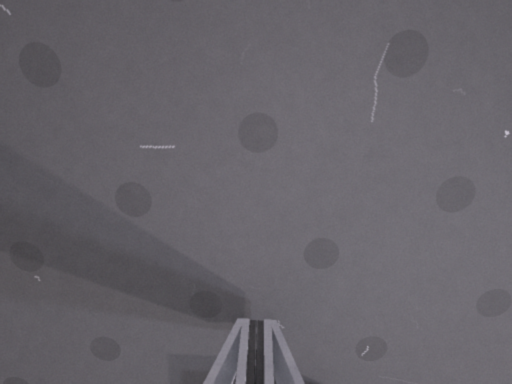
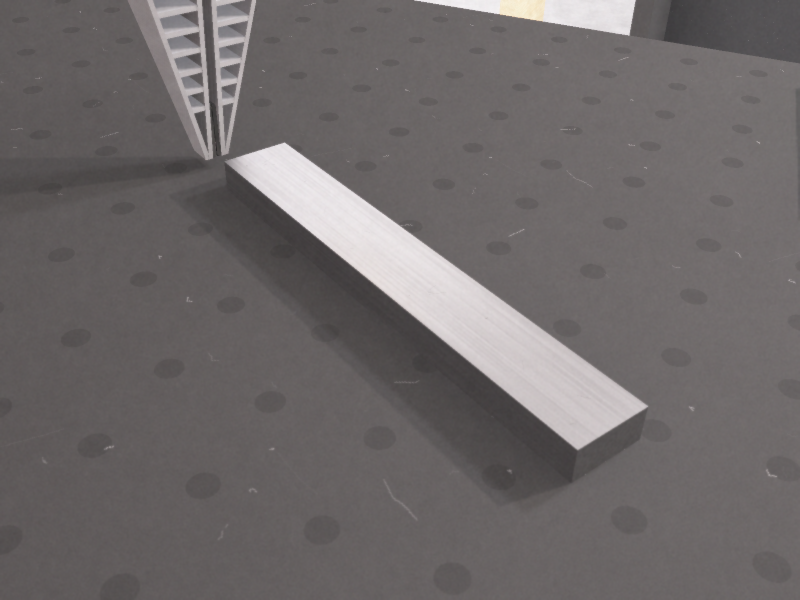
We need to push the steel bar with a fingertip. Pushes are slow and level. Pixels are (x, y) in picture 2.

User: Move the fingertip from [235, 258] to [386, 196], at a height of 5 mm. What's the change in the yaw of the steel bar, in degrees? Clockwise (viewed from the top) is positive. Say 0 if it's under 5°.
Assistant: 28
